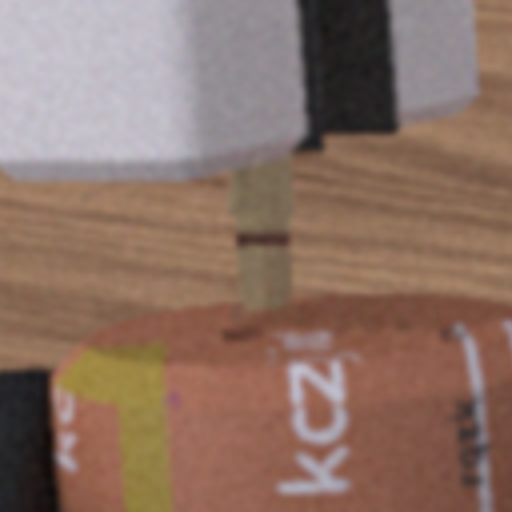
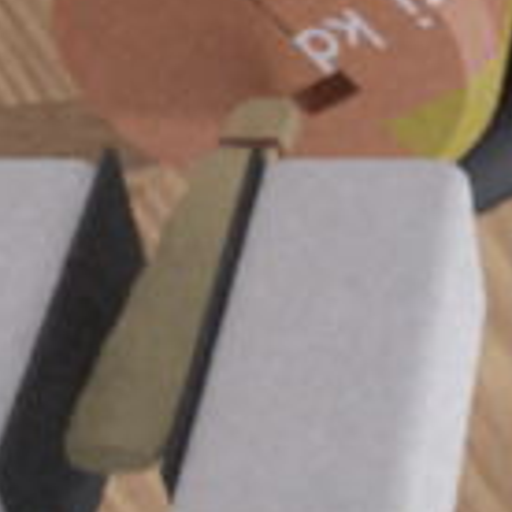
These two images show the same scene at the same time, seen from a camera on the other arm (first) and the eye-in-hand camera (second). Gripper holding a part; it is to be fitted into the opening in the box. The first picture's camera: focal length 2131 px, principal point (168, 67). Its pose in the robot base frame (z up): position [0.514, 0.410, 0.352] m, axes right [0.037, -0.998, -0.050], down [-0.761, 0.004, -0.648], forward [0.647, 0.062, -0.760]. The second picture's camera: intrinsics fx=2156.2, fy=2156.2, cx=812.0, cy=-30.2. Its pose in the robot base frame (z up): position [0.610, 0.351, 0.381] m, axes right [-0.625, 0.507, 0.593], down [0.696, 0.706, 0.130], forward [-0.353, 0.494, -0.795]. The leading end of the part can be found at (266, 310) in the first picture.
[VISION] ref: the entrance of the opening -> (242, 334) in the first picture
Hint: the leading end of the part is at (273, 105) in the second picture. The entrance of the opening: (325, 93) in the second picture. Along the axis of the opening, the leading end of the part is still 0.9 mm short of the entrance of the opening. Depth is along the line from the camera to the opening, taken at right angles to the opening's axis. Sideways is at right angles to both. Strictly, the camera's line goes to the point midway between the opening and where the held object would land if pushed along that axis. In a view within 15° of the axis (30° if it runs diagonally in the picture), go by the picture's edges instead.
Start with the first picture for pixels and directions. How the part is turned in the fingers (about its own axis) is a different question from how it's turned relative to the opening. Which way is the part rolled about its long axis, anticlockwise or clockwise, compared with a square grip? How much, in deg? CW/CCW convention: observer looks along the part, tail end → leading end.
Anticlockwise, 9°

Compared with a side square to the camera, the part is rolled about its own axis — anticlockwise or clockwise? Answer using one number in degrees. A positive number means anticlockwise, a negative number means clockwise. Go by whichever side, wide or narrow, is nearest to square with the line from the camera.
-23

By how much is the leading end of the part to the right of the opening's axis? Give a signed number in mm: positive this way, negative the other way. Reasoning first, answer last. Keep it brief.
Leading end at (266, 310), opening at (242, 334)
Gap along the axis ≈ 0.9 mm
Pushed straight in, it lands at (267, 324)
Its miss has a component of 25.6 px to the right
Scale that way ≈ 16.45 px/mm
Offset = 25.6 / 16.45 = 1.6 mm
Final answer: 1.6

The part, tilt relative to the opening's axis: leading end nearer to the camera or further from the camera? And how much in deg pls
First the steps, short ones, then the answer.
If it were straight, the part would be seen about 82° from end-on
It's seen about 90° from end-on
Its tail end leans 90 - 82 = 8° further from the camera, so its leading end points nearer to the camera
Final answer: Nearer, 8°

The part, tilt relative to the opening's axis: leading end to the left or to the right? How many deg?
Left, 2°

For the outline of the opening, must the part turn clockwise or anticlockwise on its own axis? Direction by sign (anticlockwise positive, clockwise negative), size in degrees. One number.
24

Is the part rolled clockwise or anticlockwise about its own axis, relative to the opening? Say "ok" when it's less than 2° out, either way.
Clockwise

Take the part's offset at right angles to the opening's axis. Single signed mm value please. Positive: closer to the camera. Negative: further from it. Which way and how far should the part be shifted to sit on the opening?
3.1

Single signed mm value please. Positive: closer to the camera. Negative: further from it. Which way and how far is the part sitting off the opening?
-3.1
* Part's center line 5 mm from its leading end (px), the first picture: (263, 229)
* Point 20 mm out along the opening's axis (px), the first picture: (219, 4)
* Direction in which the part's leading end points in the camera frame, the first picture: [0.04, 0.99, -0.11]
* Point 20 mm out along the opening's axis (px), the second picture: (259, 315)
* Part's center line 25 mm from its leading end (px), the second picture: (132, 401)
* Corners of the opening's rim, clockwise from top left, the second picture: (287, 95), (340, 69), (363, 90), (310, 117)
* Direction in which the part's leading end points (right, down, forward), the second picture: [0.16, -0.67, 0.72]
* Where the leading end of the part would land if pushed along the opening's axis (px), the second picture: (276, 96)
